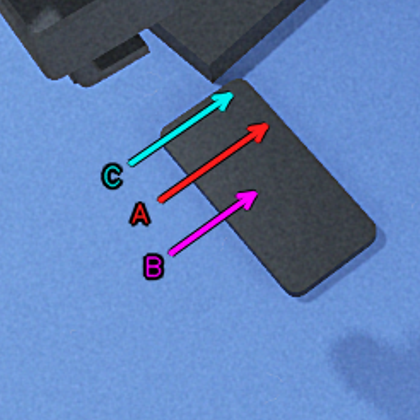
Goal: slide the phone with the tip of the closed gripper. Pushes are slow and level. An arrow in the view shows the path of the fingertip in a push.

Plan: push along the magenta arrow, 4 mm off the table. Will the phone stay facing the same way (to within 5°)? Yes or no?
Yes
